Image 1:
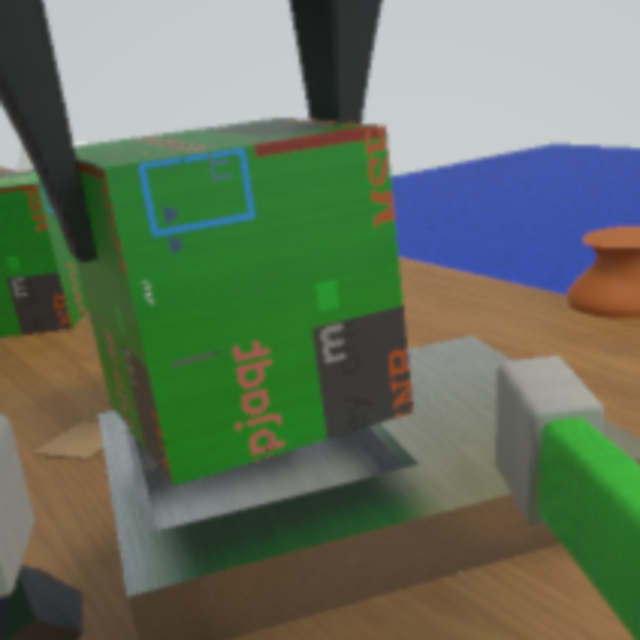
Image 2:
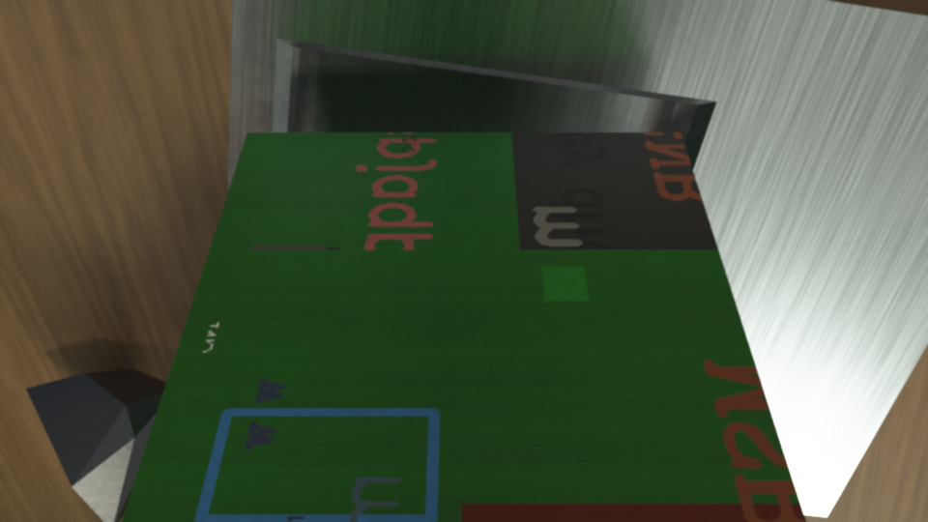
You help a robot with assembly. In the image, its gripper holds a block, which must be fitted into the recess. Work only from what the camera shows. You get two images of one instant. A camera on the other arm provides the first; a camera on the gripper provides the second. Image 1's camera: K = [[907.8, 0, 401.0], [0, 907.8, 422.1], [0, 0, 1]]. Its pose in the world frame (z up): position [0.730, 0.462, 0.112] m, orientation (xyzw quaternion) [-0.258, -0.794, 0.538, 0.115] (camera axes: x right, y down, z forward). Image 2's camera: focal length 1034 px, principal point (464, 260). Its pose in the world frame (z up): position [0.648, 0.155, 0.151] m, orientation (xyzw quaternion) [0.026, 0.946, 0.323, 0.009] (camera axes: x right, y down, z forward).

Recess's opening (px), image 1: (260, 445)
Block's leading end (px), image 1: (254, 409)
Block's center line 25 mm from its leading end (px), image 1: (238, 315)
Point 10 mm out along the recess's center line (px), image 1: (254, 410)
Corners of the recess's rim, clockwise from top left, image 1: (132, 431), (337, 386), (408, 463), (156, 526)
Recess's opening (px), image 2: (466, 247)
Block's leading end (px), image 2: (463, 297)
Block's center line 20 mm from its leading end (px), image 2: (463, 389)
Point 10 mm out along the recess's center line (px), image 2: (466, 285)
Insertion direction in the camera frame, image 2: [0.00, -0.61, 0.79]
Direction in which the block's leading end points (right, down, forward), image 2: [0.00, -0.61, 0.79]
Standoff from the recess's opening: 11 mm
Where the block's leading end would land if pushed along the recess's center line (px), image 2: (463, 255)
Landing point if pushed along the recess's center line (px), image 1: (261, 448)

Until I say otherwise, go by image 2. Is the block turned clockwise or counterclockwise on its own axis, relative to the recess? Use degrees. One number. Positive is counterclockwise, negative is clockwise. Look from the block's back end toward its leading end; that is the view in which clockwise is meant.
9

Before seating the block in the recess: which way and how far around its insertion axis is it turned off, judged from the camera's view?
counterclockwise 9°

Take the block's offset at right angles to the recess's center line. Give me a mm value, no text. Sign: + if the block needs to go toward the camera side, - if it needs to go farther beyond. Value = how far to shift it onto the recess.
2

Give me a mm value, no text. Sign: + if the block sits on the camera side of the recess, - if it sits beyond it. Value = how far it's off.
-2

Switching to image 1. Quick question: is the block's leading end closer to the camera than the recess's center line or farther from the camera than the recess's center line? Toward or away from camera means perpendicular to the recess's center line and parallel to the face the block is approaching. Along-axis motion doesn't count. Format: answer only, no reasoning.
Closer

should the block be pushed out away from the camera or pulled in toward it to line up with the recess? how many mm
pushed out away from the camera, 2 mm
